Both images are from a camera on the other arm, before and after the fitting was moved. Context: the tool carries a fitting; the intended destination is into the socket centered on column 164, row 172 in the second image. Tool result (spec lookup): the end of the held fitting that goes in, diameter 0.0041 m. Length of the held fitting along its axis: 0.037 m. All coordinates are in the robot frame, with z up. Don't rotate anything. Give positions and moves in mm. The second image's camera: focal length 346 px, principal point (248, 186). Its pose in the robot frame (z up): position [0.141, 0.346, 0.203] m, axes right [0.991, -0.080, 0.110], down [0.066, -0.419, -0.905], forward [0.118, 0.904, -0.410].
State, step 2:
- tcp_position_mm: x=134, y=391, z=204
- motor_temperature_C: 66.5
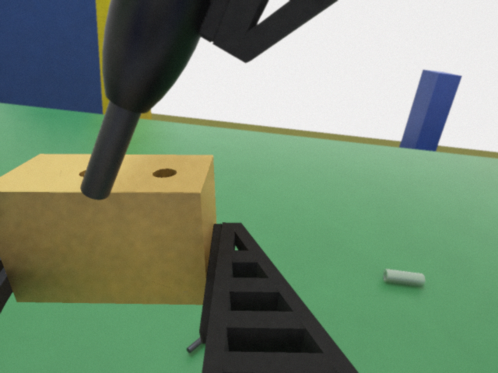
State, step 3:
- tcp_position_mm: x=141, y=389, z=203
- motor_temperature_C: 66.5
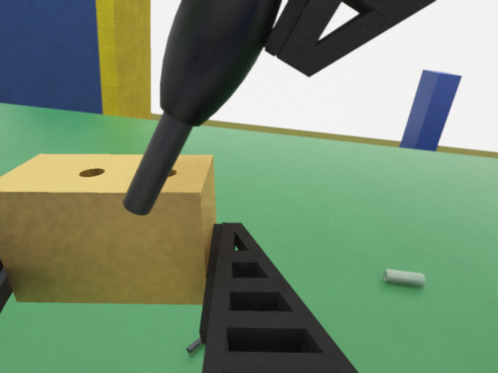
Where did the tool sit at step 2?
x=134, y=391, z=204
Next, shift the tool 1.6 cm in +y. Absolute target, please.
x=141, y=405, z=203
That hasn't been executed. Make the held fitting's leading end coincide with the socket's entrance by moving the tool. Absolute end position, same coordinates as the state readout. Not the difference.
x=142, y=408, z=200
